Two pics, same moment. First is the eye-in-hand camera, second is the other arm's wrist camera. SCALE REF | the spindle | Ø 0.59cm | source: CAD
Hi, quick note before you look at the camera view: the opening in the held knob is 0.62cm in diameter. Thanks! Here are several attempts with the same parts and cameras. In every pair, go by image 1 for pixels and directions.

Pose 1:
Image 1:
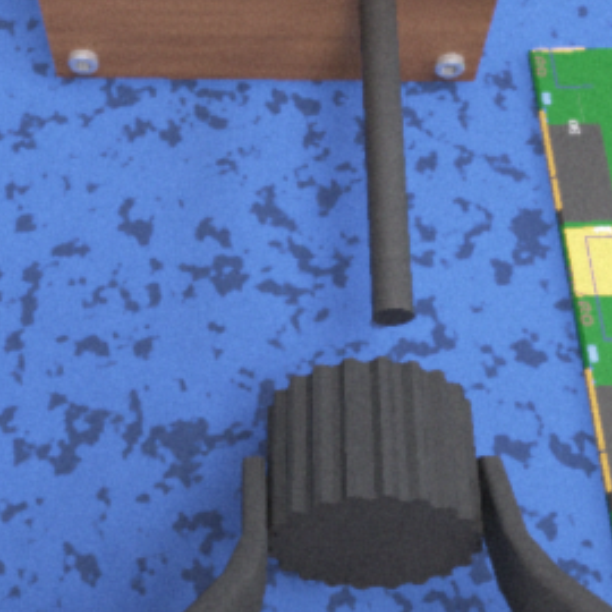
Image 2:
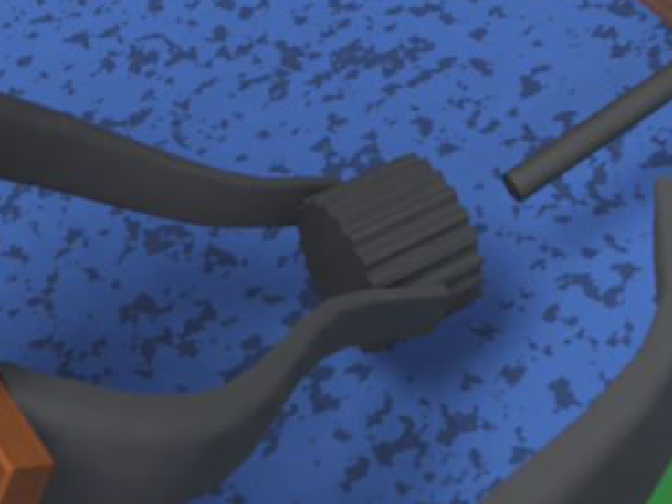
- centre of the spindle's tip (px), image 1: (393, 317)

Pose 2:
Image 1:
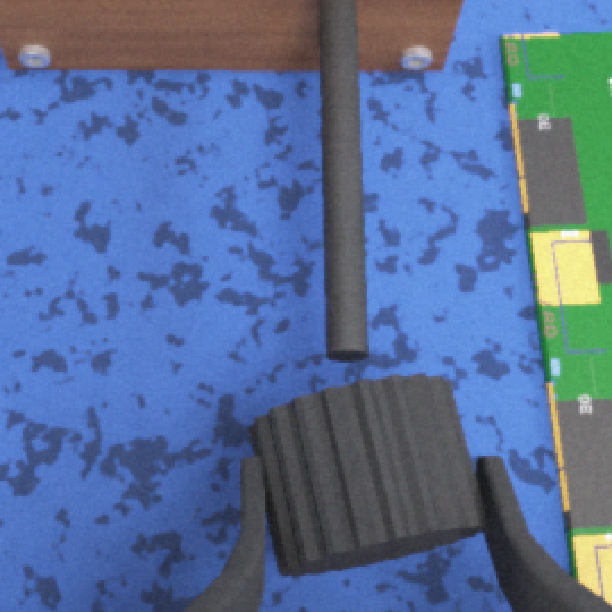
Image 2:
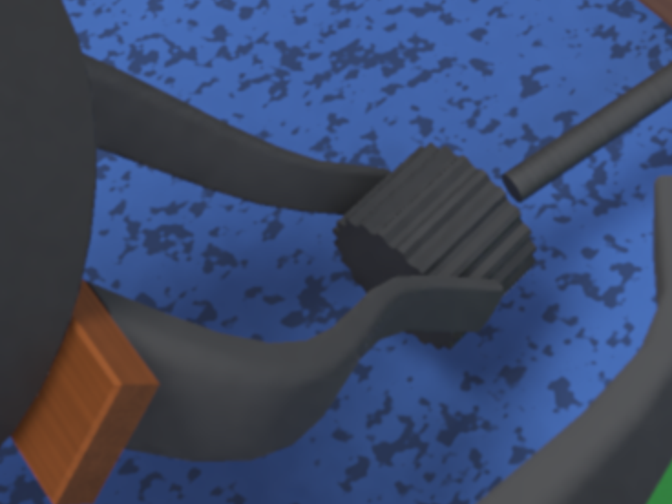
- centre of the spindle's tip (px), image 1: (347, 356)

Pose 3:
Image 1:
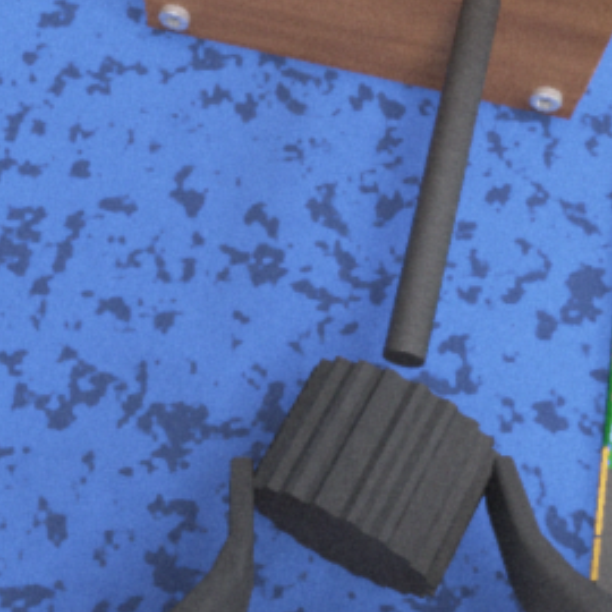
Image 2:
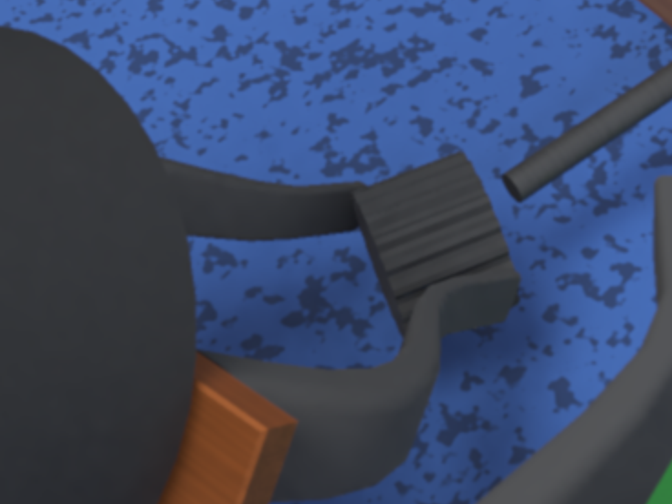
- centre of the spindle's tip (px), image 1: (403, 359)

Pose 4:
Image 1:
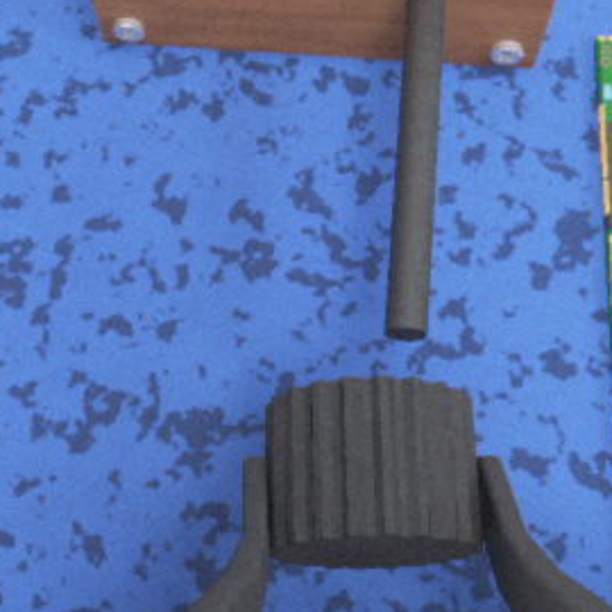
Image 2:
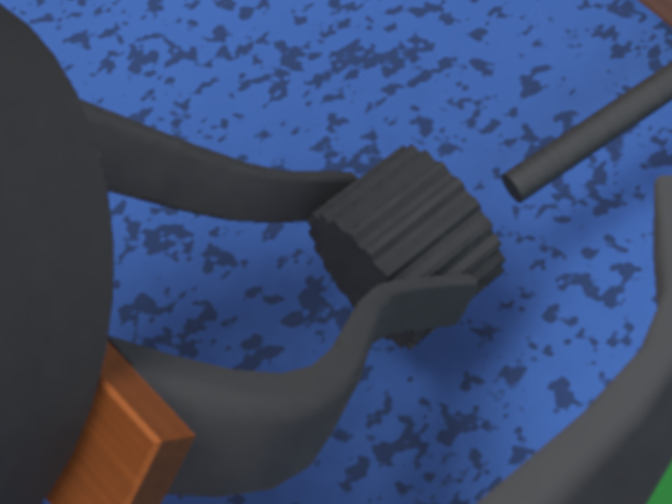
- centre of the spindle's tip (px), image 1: (405, 334)

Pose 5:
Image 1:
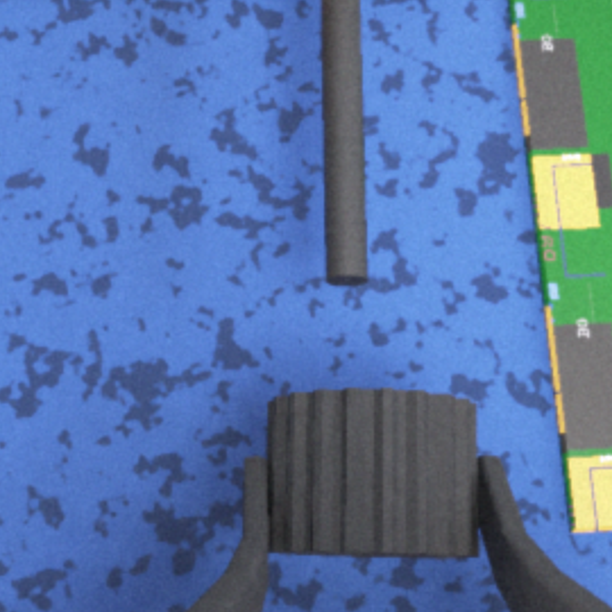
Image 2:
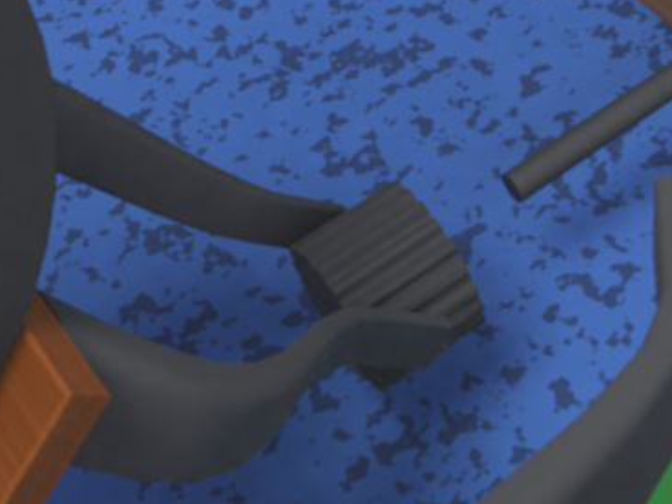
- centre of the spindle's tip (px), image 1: (346, 281)

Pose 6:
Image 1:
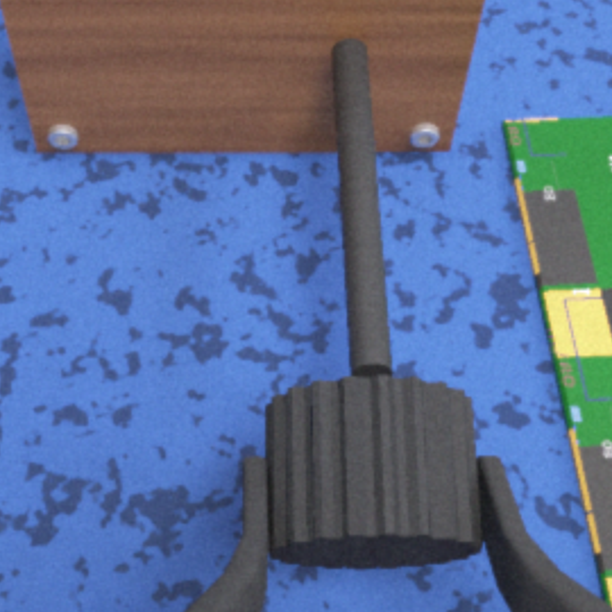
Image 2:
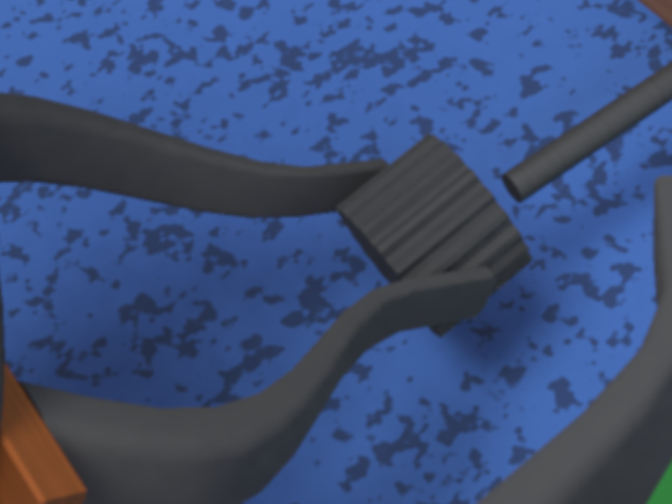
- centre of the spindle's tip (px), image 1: (371, 373)
